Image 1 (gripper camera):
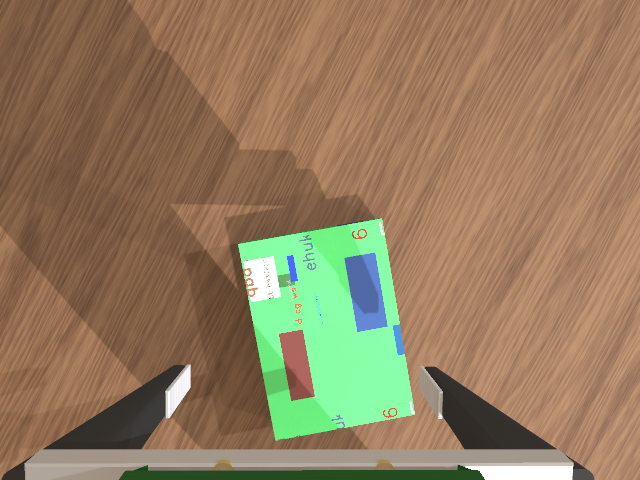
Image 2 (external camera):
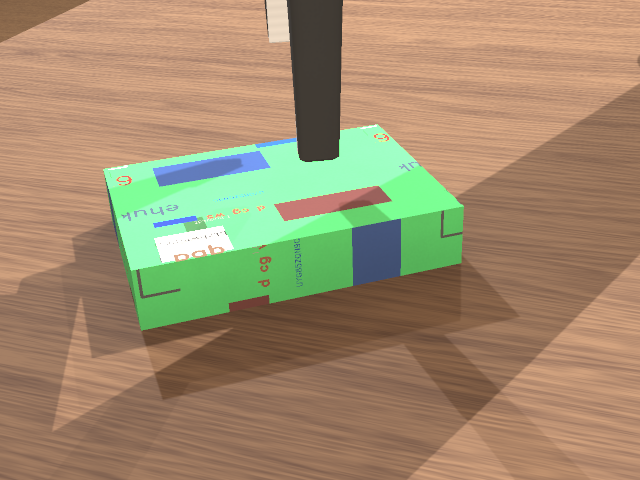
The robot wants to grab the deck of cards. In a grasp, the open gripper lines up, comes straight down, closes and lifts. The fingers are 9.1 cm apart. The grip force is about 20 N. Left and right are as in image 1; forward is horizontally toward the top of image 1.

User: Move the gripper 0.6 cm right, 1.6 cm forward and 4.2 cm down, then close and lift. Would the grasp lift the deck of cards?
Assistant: Yes.

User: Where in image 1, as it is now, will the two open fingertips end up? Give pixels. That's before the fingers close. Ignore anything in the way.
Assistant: (225, 311) and (407, 313)

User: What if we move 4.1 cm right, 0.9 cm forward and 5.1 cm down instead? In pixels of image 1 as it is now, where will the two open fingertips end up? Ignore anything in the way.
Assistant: (298, 319) and (471, 321)
